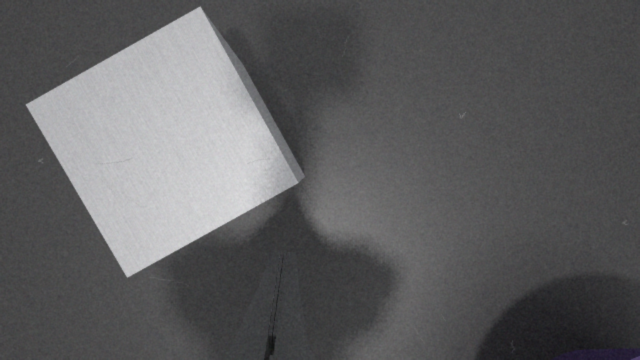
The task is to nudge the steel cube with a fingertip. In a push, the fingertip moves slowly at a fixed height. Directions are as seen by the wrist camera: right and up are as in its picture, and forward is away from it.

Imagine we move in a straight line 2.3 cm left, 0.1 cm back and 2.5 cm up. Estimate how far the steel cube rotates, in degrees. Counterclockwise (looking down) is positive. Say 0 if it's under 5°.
0

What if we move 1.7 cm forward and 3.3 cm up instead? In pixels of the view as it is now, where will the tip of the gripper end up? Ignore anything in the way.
(288, 166)

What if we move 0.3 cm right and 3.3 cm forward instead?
(298, 242)

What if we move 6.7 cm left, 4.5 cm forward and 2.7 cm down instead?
(152, 294)

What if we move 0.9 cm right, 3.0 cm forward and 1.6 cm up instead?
(312, 207)

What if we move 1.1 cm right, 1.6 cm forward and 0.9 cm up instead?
(317, 226)

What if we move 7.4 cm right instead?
(497, 259)

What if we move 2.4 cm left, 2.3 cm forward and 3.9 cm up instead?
(232, 151)
